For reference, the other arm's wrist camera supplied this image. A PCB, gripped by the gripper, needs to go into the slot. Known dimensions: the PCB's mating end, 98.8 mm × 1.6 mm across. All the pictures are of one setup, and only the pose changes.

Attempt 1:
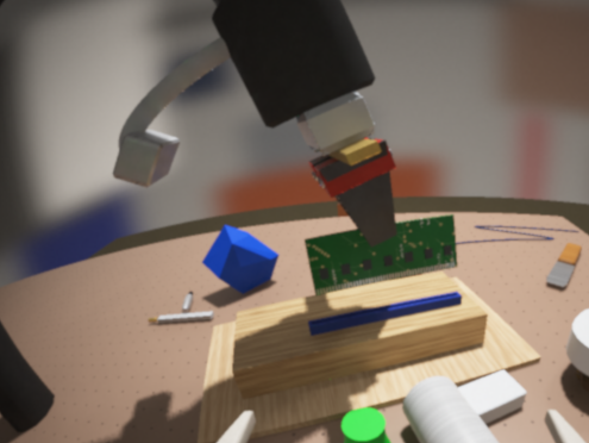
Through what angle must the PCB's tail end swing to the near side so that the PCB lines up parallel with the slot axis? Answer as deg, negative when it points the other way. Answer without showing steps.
9
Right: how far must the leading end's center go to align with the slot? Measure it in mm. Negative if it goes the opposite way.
-2
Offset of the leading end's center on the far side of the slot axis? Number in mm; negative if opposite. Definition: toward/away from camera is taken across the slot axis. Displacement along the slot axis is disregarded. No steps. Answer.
13
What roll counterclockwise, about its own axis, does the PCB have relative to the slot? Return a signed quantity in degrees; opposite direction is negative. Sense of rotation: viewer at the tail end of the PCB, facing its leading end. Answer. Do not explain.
-2
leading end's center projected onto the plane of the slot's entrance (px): (390, 297)

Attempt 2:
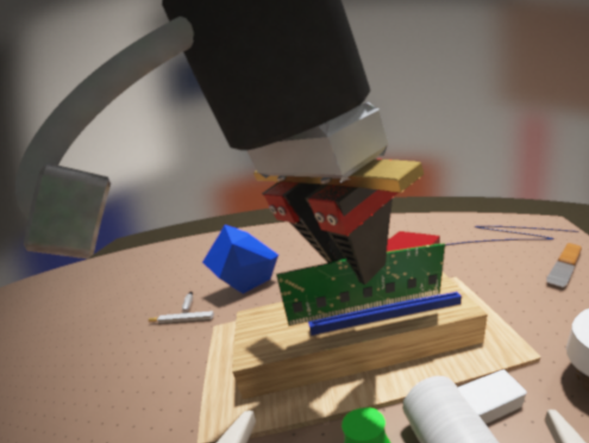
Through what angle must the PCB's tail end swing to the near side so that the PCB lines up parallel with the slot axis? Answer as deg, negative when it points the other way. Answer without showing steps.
-8
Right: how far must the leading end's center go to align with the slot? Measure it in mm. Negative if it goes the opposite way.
13
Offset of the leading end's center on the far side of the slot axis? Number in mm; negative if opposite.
-10
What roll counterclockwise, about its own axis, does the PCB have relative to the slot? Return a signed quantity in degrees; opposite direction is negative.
1
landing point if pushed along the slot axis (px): (367, 316)

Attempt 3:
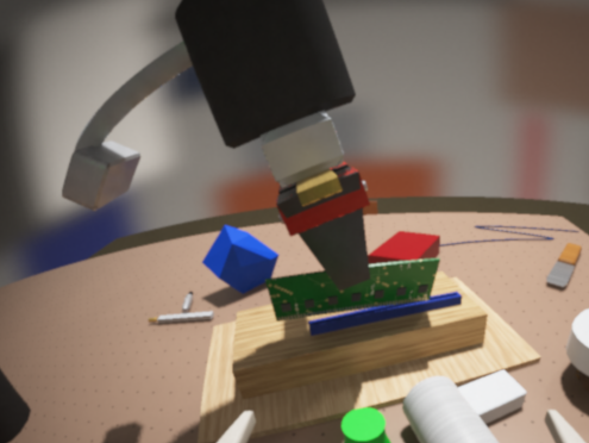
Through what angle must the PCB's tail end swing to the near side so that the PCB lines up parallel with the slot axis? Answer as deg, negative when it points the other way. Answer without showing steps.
-21
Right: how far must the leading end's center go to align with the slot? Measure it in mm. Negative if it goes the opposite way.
21
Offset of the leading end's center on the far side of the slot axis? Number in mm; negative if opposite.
-6
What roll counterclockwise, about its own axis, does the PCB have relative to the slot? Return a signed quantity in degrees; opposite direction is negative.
-4
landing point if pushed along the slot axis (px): (355, 314)

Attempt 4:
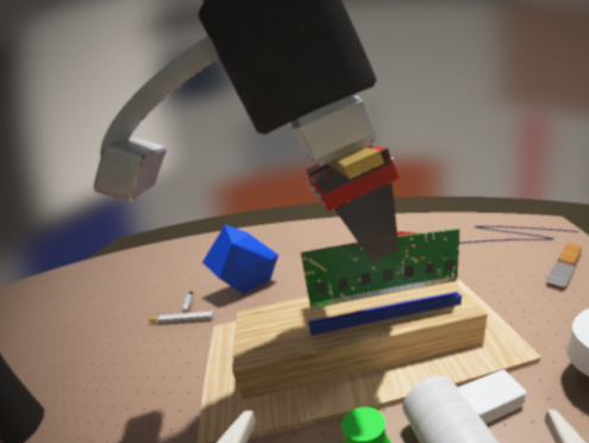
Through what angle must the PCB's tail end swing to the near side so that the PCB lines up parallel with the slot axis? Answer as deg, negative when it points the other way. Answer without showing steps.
0
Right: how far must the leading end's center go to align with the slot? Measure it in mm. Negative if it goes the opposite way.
0
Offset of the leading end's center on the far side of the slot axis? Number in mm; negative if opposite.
0
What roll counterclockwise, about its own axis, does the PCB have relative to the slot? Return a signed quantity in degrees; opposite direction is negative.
0
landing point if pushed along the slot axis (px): (388, 307)

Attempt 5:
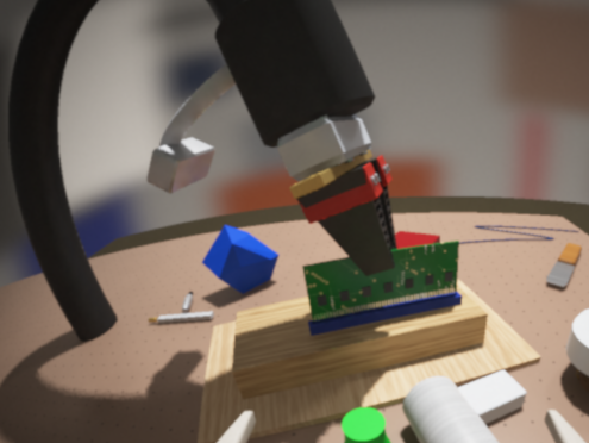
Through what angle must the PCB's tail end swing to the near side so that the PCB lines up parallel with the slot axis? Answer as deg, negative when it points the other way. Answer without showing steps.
0
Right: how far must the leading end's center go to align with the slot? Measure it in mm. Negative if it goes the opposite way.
0
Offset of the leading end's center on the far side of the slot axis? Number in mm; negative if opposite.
0
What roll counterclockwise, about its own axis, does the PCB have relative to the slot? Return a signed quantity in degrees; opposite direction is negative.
0
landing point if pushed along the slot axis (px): (387, 306)

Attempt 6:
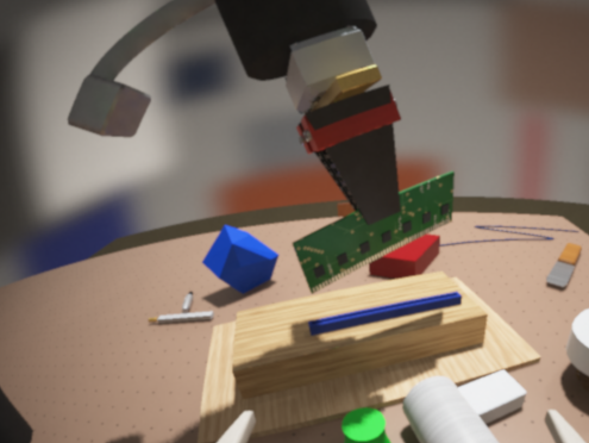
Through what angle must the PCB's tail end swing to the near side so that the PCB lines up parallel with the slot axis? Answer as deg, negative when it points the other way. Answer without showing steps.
-21
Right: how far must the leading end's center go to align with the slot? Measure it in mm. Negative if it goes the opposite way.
-1
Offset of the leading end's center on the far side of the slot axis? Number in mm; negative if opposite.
-5
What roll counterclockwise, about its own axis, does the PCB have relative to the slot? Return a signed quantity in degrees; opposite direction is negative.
15
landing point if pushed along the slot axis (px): (389, 311)

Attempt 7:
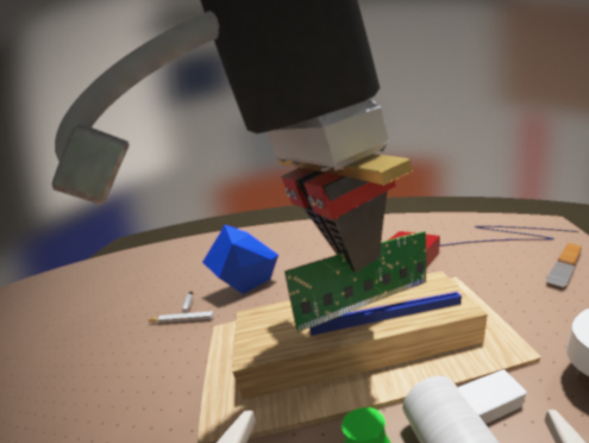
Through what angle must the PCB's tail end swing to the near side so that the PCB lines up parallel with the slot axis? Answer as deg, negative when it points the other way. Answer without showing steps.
4
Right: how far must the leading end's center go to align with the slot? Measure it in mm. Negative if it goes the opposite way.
13
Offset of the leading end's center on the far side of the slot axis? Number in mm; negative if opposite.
-6
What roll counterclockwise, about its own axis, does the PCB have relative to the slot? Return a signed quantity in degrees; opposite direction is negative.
20
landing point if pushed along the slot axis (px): (368, 313)

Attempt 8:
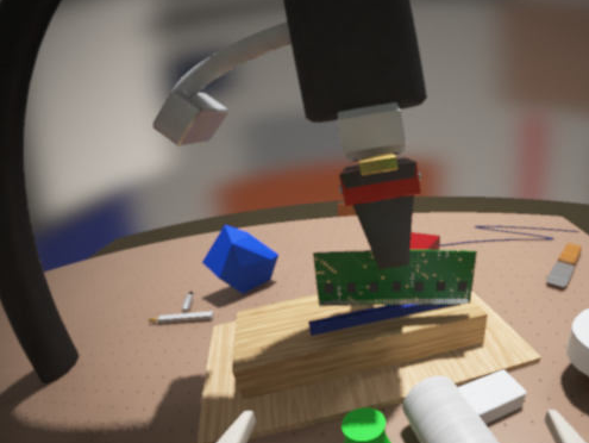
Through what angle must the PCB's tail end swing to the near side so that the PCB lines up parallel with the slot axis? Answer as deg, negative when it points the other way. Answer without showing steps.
0
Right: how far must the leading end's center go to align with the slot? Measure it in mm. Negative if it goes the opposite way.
-5
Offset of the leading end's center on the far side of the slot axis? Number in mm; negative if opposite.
0
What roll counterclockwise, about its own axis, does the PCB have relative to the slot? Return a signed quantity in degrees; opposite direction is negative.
-16
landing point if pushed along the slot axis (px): (395, 307)
